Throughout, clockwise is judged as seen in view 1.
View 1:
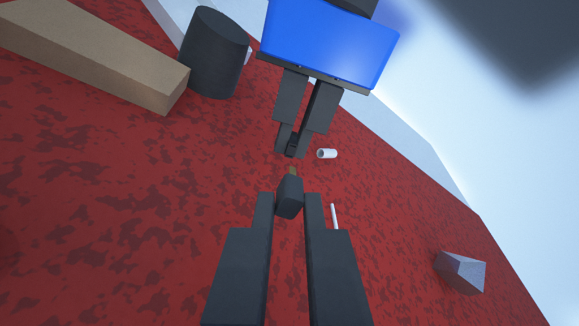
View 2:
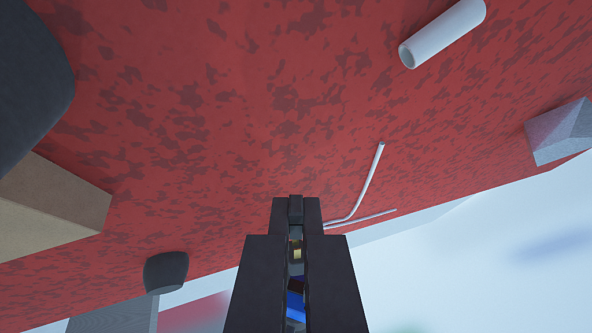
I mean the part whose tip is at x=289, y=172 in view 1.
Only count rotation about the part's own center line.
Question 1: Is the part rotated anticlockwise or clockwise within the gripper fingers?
Clockwise
